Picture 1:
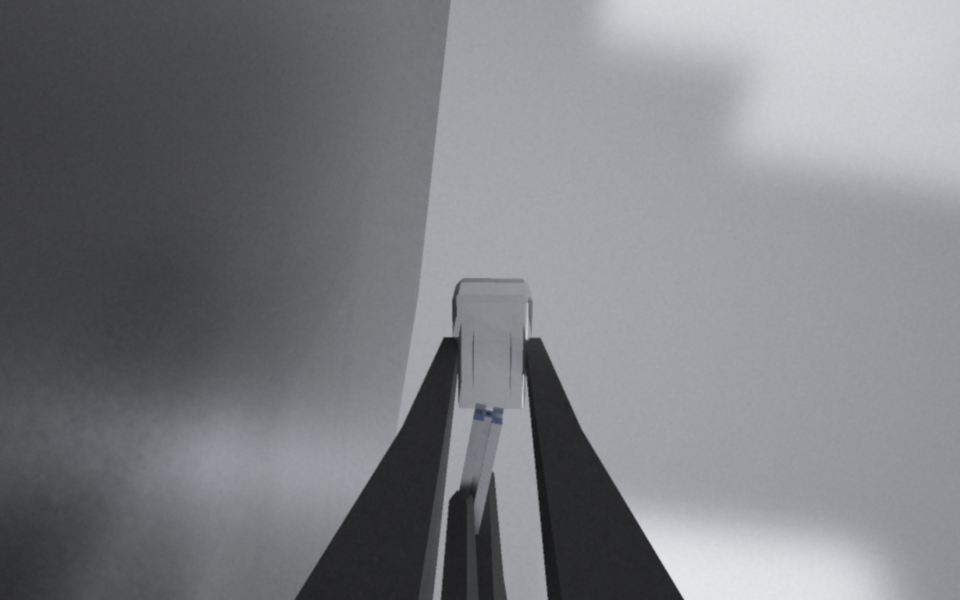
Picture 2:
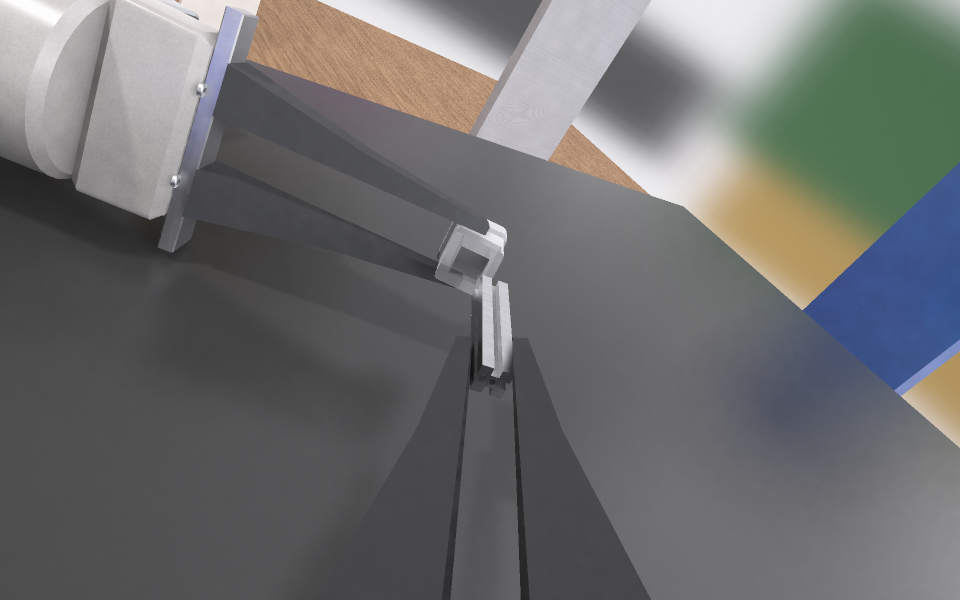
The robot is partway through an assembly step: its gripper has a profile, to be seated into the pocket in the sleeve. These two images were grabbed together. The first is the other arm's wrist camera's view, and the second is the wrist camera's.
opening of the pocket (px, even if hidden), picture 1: x=491, y=393
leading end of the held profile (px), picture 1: x=488, y=413
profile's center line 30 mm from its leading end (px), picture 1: x=474, y=481
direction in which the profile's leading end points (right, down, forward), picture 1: [0.17, -0.91, -0.38]
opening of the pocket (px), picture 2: x=469, y=266
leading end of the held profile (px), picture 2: x=489, y=290
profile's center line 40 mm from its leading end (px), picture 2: x=491, y=361
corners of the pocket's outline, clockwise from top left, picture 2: x=461, y=246, x=489, y=259, x=476, y=285, x=448, y=272
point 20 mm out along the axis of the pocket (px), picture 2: x=466, y=284
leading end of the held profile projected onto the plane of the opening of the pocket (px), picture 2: x=490, y=278
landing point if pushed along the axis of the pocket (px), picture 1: x=488, y=381
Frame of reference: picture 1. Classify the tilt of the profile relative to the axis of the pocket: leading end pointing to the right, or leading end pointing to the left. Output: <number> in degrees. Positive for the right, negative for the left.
+10
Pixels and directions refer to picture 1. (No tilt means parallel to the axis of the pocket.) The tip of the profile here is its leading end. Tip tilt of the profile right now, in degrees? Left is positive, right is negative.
-10°
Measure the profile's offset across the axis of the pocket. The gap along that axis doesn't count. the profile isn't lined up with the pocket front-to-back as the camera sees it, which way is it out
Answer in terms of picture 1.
back, away from the camera
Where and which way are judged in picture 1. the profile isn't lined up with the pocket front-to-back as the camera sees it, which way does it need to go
forward, toward the camera
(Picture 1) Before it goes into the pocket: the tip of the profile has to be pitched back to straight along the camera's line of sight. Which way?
Away from the lens
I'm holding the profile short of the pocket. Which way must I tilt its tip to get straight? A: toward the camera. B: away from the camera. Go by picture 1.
B
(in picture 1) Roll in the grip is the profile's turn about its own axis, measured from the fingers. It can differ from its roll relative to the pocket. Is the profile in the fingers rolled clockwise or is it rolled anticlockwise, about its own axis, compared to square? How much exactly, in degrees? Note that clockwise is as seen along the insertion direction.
clockwise, 22°
